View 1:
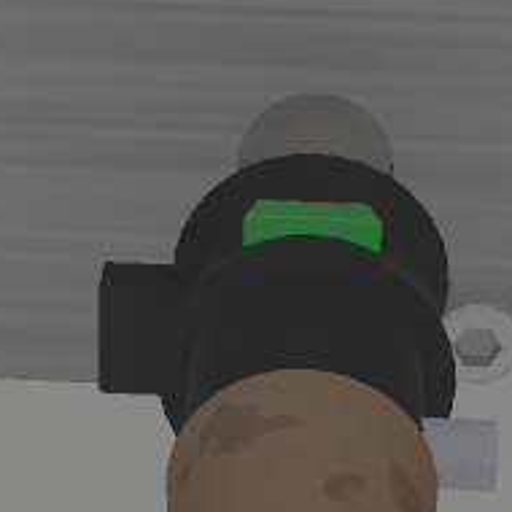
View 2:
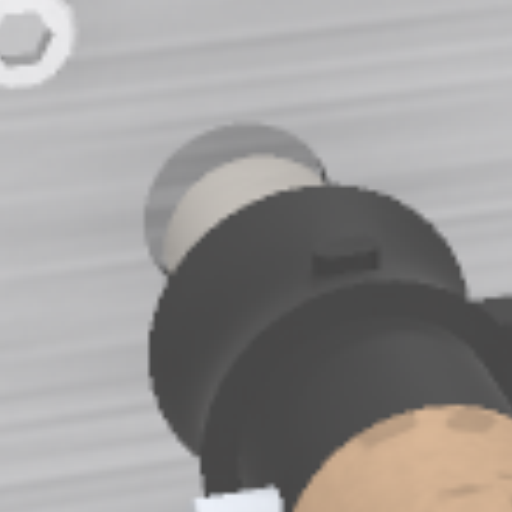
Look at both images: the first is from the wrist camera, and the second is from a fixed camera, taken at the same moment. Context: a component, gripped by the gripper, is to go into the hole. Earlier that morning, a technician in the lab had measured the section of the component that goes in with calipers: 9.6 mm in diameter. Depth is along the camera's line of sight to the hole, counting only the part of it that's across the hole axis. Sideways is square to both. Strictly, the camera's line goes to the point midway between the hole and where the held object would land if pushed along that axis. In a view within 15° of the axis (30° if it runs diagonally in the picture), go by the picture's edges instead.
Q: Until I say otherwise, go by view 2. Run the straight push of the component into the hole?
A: Yes. It's lined up and straight, so guide it straight in.
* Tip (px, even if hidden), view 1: (314, 185)
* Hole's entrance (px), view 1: (315, 164)
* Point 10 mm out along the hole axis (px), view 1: (312, 229)
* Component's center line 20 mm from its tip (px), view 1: (308, 330)
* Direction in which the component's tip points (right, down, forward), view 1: [0.09, -0.41, 0.91]
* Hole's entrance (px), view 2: (238, 212)
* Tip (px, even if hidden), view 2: (252, 236)
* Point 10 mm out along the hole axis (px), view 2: (280, 284)
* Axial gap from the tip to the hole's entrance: 3.4 mm
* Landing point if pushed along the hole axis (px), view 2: (238, 212)
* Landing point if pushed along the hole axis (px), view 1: (315, 164)
